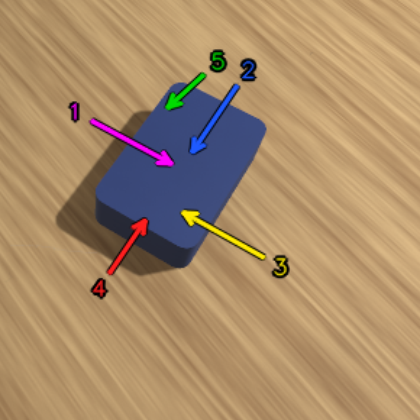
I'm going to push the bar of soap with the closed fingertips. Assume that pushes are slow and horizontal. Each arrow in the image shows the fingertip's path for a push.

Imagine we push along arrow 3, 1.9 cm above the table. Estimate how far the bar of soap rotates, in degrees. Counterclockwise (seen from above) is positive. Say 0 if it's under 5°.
-15
